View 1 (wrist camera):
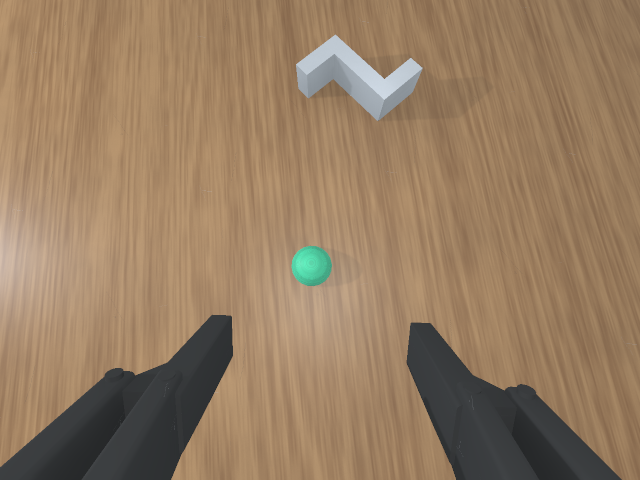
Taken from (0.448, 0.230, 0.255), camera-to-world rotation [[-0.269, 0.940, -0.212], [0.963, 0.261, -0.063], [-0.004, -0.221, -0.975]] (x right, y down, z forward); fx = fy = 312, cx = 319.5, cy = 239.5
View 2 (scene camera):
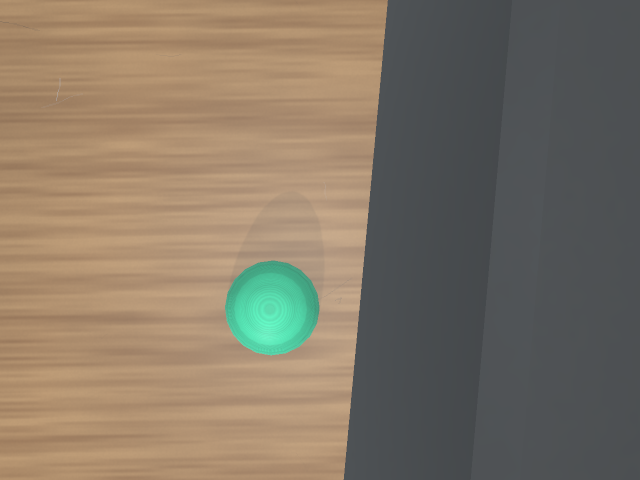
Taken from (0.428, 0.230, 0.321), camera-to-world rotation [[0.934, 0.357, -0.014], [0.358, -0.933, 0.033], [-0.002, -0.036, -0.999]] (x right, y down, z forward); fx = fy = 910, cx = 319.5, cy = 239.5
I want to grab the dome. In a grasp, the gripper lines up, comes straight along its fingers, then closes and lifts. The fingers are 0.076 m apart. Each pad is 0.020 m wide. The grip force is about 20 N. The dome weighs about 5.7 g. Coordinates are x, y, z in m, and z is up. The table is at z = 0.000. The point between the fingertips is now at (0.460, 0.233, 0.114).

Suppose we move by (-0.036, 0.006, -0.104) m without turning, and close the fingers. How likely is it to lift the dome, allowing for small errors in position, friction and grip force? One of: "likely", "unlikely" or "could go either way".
unlikely

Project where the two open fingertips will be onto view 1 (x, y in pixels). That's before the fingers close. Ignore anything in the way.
(291, 281) and (389, 284)

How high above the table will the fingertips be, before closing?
0.010 m

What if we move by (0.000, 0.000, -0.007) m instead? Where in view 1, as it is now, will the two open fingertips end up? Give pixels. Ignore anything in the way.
(236, 335) and (404, 341)

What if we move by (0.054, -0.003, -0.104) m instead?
(243, 399) and (348, 403)
